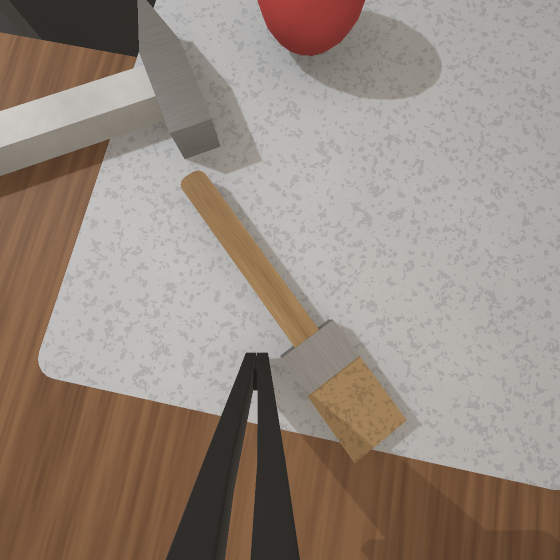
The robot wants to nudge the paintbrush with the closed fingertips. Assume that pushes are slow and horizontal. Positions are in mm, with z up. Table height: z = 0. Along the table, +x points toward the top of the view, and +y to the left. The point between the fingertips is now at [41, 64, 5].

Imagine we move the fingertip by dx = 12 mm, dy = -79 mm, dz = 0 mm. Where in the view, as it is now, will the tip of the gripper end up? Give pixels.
[384, 343]

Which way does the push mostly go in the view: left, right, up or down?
right

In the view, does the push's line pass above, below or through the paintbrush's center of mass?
Below it

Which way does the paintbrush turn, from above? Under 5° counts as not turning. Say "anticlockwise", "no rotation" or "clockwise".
anticlockwise

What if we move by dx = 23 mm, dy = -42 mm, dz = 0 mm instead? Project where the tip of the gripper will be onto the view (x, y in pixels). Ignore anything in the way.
[323, 325]

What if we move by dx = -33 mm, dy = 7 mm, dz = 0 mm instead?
[245, 420]
